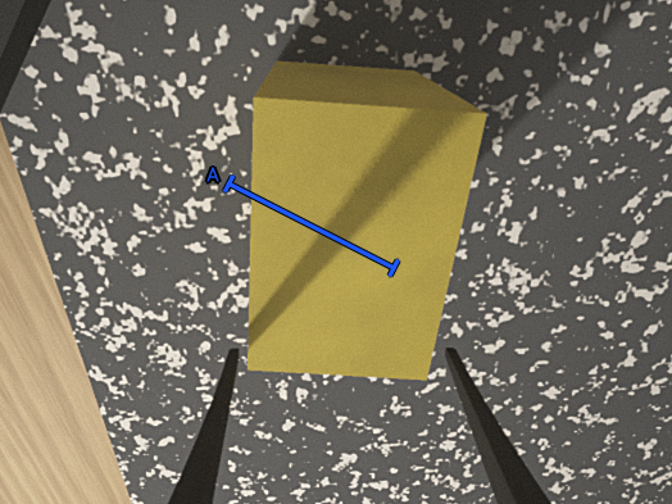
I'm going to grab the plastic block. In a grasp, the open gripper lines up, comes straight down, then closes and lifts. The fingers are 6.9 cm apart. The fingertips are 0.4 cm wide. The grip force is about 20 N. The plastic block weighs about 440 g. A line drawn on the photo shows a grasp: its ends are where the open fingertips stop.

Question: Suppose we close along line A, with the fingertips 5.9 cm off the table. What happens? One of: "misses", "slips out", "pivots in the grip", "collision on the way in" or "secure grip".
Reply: collision on the way in
